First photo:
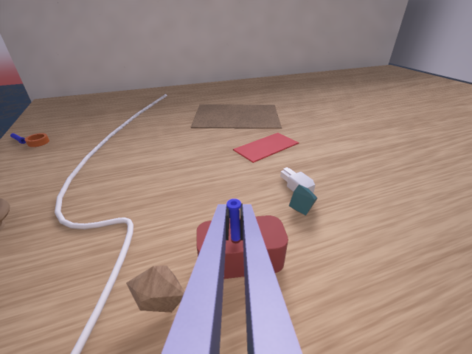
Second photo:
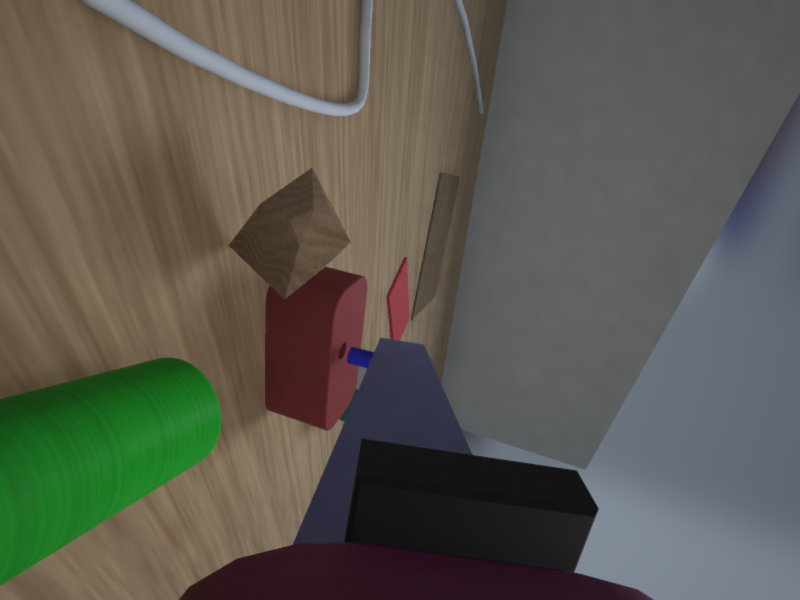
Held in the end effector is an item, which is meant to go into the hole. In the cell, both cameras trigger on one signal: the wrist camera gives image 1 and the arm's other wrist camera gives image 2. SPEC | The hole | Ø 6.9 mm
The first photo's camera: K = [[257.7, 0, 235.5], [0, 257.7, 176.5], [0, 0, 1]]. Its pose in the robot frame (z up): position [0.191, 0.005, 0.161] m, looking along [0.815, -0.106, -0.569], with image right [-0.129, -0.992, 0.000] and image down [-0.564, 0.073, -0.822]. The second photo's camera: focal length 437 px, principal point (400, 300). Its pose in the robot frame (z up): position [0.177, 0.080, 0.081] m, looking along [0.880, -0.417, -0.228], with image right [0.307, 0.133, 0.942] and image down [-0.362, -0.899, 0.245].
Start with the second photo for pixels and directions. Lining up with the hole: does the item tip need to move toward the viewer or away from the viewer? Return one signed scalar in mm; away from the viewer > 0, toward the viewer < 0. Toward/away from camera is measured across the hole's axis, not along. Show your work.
The second photo: tip at (350, 355), hole at (342, 350)
The first photo: tip at (235, 237), hole at (235, 239)
Let g be the gap along the axis, d the offset away from the second photo's camera, and s the offset downward in the second photo
s ≈ 0.7 mm
In the second photo it looks 3.3 mm out along the axis: 0.95 g + 0.32 d = 3.3
In the first photo it looks -0.1 mm across the axis (right is positive): 0.45 d + 0.89 s = -0.1
Solving: g = 4.0 mm, d = -1.6 mm
=> 1.6
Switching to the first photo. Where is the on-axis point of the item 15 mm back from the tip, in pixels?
(234, 220)
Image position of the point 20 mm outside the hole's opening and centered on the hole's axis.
(235, 217)
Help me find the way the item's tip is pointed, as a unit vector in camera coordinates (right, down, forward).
[0.04, 0.83, 0.56]
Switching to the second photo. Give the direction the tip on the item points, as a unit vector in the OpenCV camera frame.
[-0.95, -0.21, 0.23]
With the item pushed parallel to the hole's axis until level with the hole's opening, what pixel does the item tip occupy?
(340, 352)
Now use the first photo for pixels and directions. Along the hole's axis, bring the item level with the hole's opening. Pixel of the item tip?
(235, 241)
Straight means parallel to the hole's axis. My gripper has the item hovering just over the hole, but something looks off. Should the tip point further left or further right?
Further left.
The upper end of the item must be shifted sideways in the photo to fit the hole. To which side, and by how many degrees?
Right, 2°
